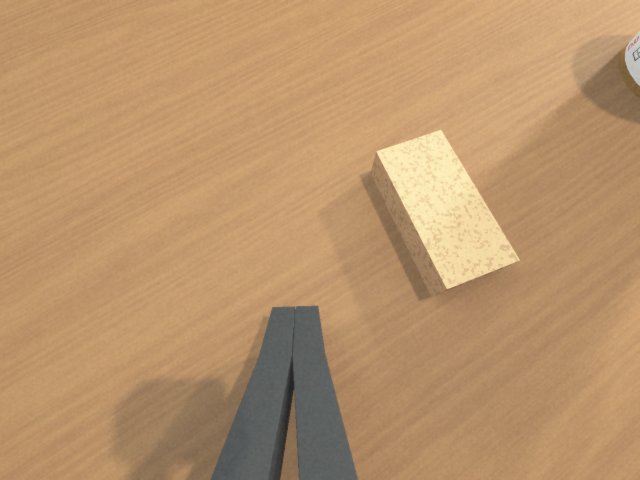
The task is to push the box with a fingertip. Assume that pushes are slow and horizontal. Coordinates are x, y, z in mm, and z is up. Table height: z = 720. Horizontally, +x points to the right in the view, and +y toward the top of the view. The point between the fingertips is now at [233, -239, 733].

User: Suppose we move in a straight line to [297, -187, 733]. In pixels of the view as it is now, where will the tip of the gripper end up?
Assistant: [429, 212]

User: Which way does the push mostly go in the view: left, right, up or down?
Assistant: right

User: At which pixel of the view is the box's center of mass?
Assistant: [436, 211]

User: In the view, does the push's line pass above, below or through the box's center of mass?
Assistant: Through it

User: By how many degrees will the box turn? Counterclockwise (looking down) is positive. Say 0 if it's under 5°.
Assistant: 0
